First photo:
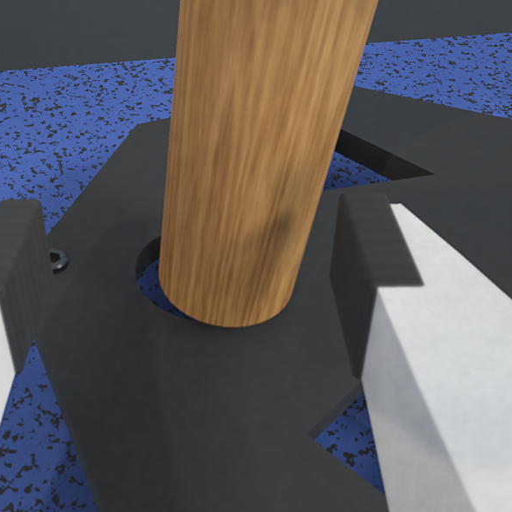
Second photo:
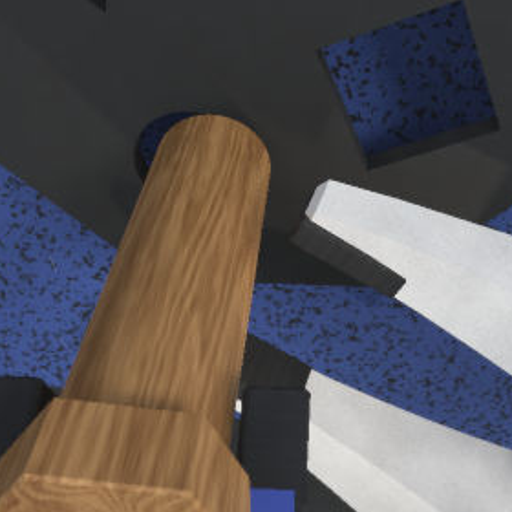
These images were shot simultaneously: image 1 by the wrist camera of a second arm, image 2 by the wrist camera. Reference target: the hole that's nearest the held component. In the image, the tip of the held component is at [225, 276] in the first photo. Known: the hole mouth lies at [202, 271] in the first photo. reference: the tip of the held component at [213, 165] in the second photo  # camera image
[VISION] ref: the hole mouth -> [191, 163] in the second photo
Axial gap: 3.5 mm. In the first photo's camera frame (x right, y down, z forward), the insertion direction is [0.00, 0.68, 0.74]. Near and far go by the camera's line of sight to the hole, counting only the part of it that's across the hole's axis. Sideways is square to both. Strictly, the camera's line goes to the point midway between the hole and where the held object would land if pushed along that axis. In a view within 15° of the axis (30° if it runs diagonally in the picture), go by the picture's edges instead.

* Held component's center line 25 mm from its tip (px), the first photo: [243, 176]
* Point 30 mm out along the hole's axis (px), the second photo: [166, 236]
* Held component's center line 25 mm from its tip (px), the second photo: [197, 225]
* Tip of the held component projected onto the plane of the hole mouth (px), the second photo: [216, 157]
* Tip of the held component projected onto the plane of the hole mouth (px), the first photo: [223, 288]
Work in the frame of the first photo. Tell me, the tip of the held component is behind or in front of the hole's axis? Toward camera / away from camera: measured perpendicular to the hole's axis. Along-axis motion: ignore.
In front
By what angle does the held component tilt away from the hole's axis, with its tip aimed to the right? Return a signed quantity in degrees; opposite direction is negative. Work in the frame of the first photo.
-0.9
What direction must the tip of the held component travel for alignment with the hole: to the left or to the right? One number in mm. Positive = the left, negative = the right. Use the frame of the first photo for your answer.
5
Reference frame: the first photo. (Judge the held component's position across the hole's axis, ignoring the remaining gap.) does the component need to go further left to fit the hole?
yes
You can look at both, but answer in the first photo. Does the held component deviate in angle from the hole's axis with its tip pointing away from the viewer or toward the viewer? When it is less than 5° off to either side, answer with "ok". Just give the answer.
ok
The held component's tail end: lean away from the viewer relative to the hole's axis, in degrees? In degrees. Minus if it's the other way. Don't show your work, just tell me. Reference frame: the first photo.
-0.8
